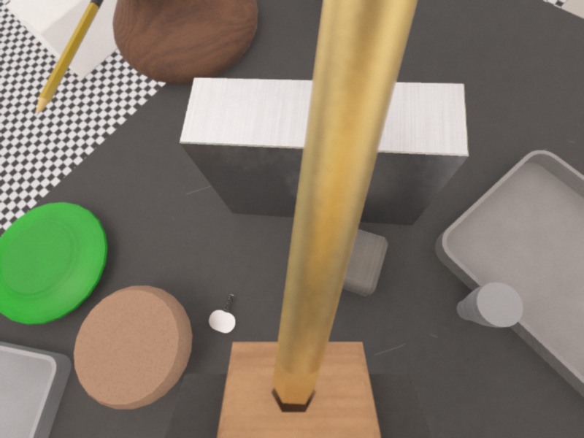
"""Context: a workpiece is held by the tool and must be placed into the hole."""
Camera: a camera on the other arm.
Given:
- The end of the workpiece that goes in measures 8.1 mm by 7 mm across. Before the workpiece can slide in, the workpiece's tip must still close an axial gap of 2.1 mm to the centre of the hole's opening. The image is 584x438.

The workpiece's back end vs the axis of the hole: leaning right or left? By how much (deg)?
Right, 6°
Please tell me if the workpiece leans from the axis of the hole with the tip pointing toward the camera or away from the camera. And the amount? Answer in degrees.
0°
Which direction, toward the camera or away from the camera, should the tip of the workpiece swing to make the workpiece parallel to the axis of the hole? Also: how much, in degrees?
0°
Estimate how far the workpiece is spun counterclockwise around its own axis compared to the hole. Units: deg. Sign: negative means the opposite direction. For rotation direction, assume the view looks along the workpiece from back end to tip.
0
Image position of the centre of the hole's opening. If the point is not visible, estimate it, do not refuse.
(293, 392)
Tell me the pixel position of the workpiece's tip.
(293, 386)
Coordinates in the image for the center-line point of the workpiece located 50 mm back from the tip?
(344, 128)
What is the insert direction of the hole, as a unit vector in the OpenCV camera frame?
[0.00, 0.83, 0.56]
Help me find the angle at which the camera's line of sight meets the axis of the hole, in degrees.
29°
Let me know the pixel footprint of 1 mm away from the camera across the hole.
5.1
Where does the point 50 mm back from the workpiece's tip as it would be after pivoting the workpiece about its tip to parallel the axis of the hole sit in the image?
(294, 124)
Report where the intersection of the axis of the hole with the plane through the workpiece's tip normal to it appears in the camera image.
(293, 386)
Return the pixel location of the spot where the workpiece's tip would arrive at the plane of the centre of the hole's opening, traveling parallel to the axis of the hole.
(293, 392)
